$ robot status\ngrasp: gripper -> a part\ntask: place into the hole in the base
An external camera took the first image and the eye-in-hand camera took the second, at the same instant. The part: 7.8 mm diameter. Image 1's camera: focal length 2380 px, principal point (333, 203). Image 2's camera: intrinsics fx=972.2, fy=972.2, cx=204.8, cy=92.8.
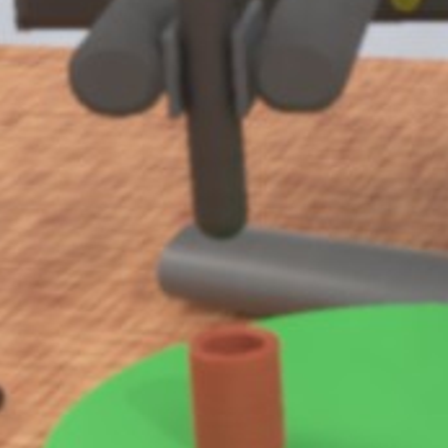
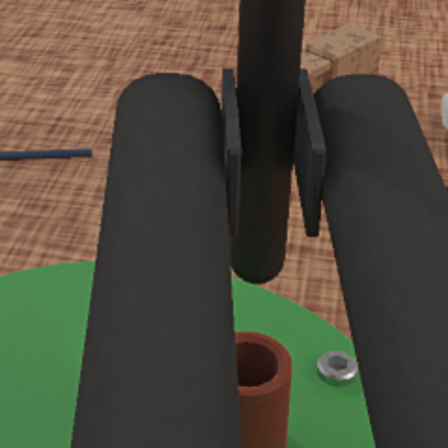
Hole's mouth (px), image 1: (233, 340)
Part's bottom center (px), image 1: (223, 238)
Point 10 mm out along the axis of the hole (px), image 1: (229, 273)
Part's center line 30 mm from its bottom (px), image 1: (206, 26)
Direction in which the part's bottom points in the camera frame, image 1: [0.06, 0.95, 0.31]
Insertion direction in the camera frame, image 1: [0.05, 0.95, 0.31]
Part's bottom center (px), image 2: (255, 277)
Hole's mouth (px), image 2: (247, 360)
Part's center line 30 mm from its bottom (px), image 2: (267, 83)
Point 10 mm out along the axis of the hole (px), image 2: (250, 306)
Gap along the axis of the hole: 15 mm
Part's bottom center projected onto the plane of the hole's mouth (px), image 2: (251, 360)
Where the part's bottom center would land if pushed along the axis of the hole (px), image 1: (229, 340)
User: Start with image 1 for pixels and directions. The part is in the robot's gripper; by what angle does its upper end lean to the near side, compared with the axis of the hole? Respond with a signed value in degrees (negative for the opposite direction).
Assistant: 0
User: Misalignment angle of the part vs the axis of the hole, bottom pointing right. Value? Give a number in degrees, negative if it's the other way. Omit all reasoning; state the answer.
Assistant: 1
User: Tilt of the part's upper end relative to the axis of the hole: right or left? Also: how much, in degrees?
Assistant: Left, 1°
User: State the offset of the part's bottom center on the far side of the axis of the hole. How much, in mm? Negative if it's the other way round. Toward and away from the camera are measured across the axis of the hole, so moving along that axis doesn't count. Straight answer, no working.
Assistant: 0
